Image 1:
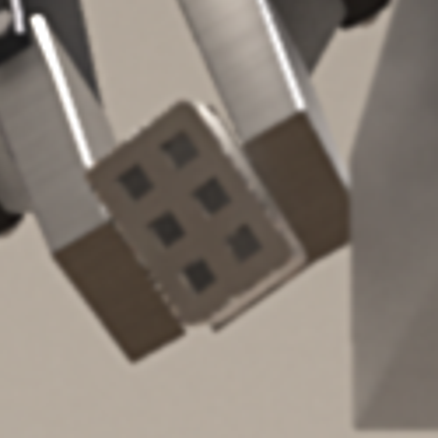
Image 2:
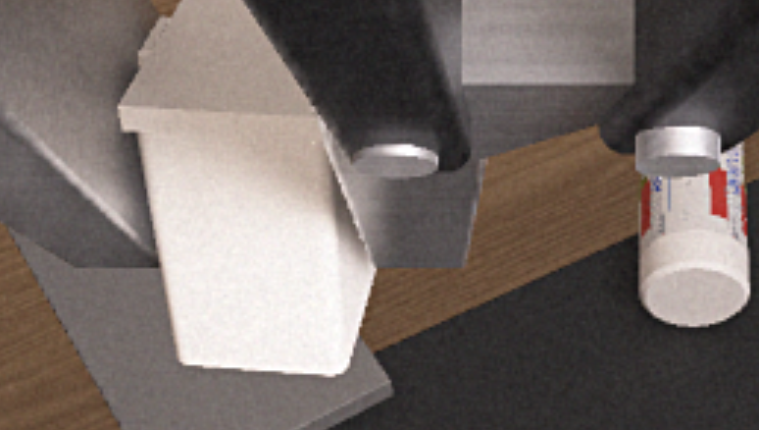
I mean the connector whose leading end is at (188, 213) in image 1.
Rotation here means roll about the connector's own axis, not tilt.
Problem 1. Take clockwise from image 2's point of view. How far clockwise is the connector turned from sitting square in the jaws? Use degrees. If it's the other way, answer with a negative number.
6.2

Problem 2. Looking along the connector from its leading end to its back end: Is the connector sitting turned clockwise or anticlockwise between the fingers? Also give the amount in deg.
6.2 degrees anticlockwise

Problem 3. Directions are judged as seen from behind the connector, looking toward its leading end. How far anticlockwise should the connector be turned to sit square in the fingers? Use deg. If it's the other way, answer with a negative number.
6.2
